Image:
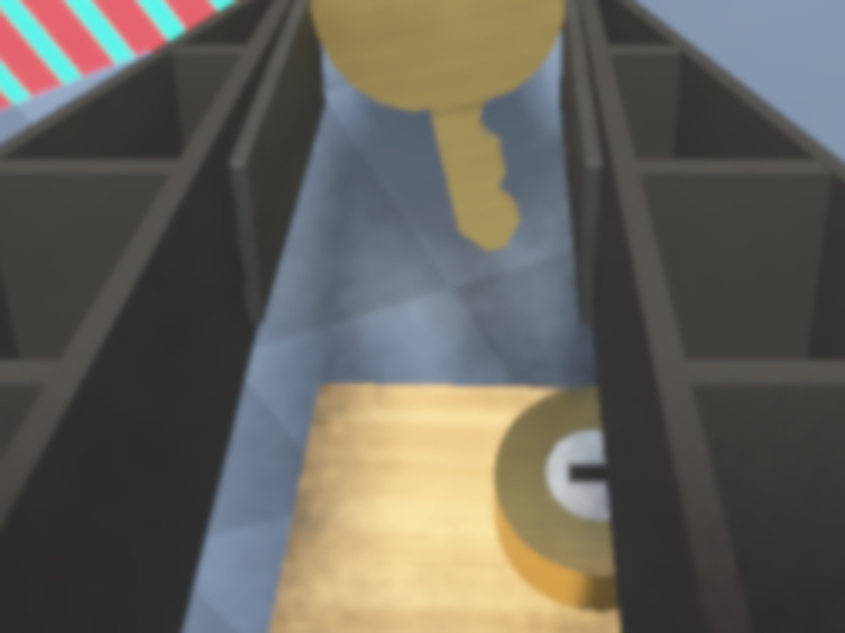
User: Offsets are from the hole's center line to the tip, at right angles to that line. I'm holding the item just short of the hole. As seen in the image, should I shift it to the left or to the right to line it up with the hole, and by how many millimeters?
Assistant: To the right, 13 mm
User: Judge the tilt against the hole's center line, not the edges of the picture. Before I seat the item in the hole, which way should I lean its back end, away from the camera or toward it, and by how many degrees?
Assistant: Toward the camera, by 16.6 degrees.
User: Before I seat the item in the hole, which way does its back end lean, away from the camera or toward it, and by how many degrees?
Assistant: Away from the camera, by 16.6 degrees.
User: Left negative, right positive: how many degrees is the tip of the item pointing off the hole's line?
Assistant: 12.9°
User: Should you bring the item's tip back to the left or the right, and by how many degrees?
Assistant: The left, 12.9°
